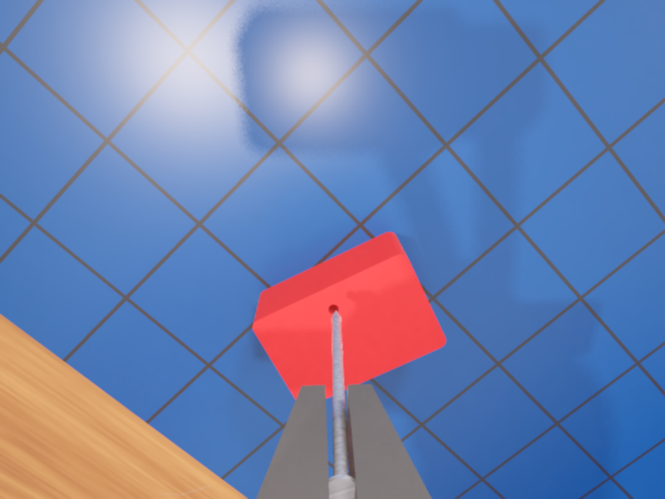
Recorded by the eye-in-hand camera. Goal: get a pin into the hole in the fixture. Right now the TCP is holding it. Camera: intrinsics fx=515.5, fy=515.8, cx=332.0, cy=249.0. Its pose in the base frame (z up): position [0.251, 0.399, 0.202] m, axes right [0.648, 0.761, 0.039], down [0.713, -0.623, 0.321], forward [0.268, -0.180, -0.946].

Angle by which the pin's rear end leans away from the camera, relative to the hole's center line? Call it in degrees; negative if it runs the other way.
3
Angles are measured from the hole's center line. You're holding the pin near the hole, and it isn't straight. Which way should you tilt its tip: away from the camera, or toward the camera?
away
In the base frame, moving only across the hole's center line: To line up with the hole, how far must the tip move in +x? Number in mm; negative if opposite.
6.2
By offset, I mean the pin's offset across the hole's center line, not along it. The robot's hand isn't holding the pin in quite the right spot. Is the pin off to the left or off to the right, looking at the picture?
It's off to the right.
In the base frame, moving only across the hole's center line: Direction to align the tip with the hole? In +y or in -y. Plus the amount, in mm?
-y, 5.4 mm
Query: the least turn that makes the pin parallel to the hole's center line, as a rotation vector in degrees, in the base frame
[-3, -1, 0]
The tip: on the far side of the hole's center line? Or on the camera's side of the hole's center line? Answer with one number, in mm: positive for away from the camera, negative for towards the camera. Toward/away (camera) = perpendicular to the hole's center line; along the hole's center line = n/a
-8.2
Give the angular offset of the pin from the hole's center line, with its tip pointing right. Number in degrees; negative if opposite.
2
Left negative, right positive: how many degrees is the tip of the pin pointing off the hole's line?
2°
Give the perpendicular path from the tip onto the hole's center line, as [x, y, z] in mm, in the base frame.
[6.2, -5.4, 0.0]
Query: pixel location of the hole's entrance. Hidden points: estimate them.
(333, 309)
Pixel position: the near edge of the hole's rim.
(333, 304)
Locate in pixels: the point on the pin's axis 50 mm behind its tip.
(339, 411)
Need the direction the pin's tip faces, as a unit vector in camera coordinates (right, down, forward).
[-0.01, -0.37, 0.93]
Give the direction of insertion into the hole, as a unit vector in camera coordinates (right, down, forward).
[-0.04, -0.32, 0.95]
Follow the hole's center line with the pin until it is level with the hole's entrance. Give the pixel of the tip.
(333, 289)
